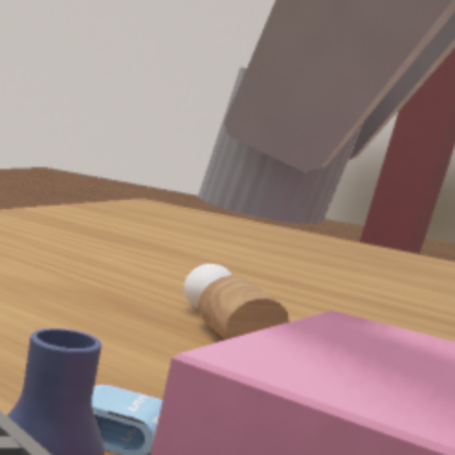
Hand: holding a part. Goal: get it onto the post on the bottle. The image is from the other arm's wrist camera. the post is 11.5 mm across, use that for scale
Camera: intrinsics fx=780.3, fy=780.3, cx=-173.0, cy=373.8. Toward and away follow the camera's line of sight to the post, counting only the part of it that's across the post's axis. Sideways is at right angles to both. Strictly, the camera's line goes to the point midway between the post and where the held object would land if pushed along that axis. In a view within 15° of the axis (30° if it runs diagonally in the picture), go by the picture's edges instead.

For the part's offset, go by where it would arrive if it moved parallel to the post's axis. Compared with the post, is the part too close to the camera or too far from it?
Too far
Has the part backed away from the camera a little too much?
Yes
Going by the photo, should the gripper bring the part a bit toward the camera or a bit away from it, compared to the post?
A bit toward the camera, 11.8 mm.
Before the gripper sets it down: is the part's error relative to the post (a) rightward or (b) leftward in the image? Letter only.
a
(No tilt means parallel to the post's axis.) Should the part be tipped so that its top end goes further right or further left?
left
